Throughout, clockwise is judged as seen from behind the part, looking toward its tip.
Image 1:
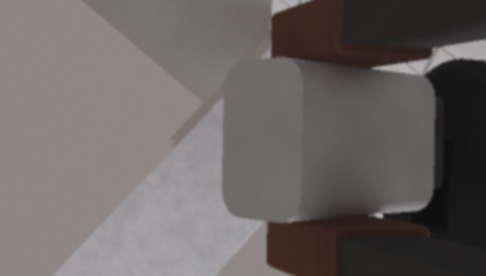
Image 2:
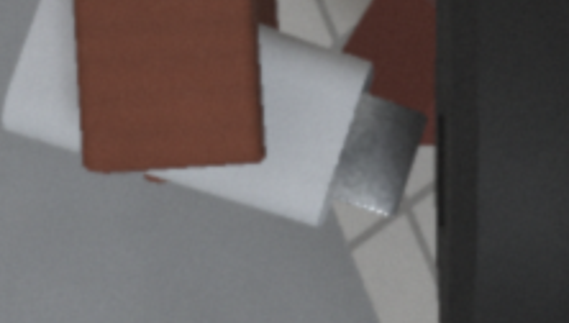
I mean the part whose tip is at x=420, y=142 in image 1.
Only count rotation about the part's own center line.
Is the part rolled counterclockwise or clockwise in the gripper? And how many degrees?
0°
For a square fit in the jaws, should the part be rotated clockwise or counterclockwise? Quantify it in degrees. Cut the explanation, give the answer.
0°
